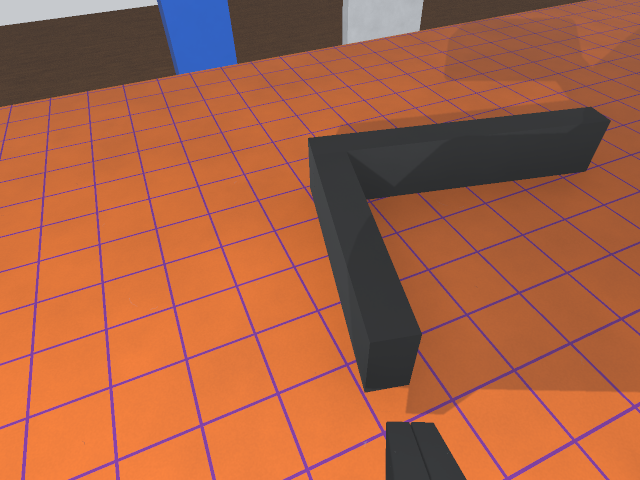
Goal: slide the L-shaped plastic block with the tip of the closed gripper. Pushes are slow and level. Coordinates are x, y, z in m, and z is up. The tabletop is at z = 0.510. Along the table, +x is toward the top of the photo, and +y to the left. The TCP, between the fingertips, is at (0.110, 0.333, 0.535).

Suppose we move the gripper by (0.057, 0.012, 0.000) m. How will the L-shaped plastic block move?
It slides, and turns clockwise by about 10° (seen from above).

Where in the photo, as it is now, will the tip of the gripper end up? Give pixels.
(353, 294)

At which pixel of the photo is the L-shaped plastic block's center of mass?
(420, 188)

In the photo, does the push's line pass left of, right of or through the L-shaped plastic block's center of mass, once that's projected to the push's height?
Left of it

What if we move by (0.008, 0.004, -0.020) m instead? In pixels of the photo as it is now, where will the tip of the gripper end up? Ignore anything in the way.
(384, 451)

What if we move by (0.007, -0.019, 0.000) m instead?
(471, 428)

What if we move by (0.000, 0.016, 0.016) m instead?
(353, 433)
